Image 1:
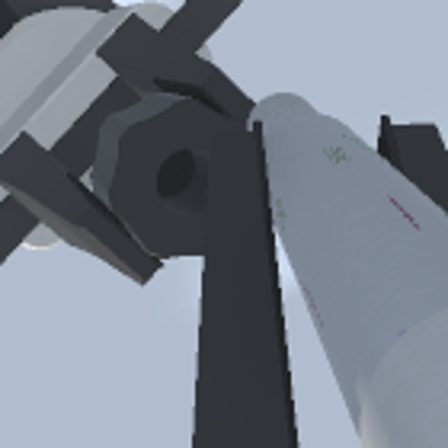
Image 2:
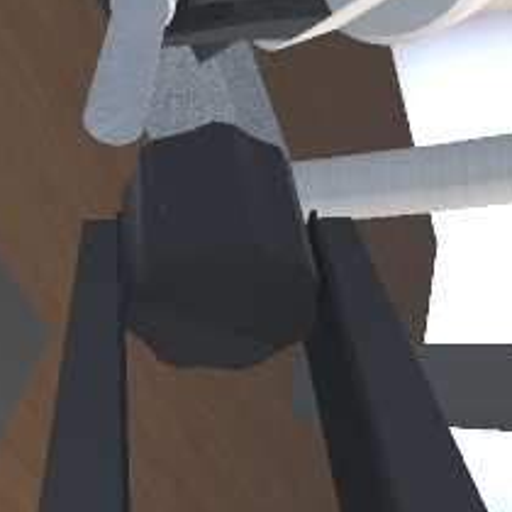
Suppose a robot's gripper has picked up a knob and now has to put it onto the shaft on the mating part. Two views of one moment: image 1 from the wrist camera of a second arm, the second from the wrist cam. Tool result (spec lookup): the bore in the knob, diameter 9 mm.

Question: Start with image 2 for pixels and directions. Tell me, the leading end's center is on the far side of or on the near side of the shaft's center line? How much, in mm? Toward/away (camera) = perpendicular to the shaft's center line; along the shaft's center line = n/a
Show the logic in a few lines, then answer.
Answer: Leading end at [206, 190], shaft at [113, 122]
Gap along the axis ≈ 12.6 mm
Pushed straight on, it lands at [215, 123]
Its miss has a component of 17.6 px to the near side
Scale that way ≈ 5.37 px/mm
Offset = 17.6 / 5.37 = 3.3 mm
Answer: 3.3 mm to the near side

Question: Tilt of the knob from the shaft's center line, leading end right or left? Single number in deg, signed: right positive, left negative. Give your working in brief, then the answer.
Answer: Leading end at [206, 190]
20 mm back along its center line: [222, 309]
If it were straight, that would be at [189, 318]
The difference has a component of 29.4 px right
At about 9.01 px/mm, that's 29.4 / 9.01 = 3.3 mm
Its tail end leans asin(3.3 / 20) = 9° that way, so its leading end points left
Answer: -9

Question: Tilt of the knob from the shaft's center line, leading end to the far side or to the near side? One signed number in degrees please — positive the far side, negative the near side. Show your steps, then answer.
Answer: Leading end at [206, 190]
20 mm back along its center line: [222, 309]
If it were straight, that would be at [189, 318]
The difference has a component of 12.3 px to the near side
At about 5.21 px/mm, that's 12.3 / 5.21 = 2.4 mm
Its tail end leans asin(2.4 / 20) = 7° that way, so its leading end points to the far side
Answer: 7

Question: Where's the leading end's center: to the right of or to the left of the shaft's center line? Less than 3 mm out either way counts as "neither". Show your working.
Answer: Leading end at [206, 190], shaft at [113, 122]
Gap along the axis ≈ 12.6 mm
Pushed straight on, it lands at [215, 123]
Its miss has a component of 100.3 px right
Scale that way ≈ 7.23 px/mm
Offset = 100.3 / 7.23 = 13.9 mm
Answer: right
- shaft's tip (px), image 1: [283, 128]
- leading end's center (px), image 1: [189, 182]
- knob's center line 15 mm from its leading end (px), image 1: [168, 169]
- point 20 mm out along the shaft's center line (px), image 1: [269, 108]
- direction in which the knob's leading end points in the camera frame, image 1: [0.21, 0.13, -0.97]
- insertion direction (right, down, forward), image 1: [0.02, 0.19, -0.98]
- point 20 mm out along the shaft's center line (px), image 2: [87, 229]
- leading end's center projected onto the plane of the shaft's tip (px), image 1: [190, 201]

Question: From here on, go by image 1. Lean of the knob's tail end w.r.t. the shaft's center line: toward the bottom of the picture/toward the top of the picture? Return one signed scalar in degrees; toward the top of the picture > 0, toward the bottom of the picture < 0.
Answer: -3

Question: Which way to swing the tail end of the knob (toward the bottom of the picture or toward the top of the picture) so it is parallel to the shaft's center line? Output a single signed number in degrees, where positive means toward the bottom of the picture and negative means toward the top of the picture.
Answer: -3
